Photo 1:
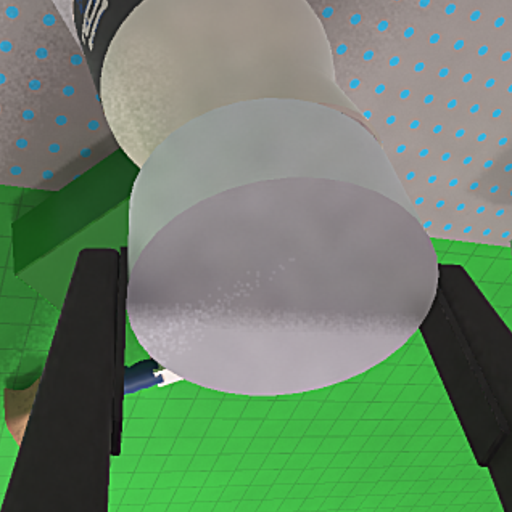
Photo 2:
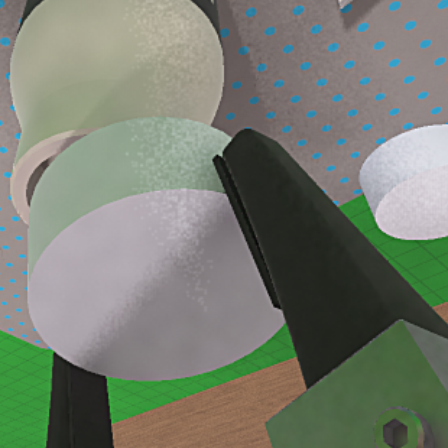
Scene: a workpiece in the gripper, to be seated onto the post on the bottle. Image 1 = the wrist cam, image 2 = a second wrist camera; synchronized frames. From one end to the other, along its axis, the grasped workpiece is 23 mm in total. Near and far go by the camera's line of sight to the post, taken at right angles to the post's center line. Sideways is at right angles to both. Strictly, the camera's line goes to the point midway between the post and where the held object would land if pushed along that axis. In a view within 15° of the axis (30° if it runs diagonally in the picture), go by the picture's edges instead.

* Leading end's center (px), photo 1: [260, 212]
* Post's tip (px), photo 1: [286, 196]
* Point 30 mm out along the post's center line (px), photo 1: [351, 303]
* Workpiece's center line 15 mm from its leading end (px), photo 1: [272, 266]
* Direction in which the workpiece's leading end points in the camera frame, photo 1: [-0.01, -0.59, 0.81]
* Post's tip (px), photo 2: [103, 202]
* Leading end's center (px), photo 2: [145, 217]
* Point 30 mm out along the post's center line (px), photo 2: [93, 312]
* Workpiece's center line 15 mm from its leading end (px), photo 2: [156, 266]
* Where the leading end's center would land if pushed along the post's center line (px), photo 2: [146, 186]
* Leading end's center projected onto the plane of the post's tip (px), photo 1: [244, 182]

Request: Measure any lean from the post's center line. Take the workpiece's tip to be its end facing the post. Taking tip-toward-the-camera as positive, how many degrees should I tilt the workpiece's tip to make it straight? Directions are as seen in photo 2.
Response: 11 degrees

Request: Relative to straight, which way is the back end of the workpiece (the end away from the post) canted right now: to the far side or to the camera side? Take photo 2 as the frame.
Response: Camera side

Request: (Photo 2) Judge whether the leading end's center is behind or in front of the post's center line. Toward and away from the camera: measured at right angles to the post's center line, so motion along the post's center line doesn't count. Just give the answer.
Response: In front

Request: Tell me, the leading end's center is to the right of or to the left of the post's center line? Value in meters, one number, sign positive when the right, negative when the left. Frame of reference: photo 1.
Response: -0.0061

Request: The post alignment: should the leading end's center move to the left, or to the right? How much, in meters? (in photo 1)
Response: 0.0061 m right
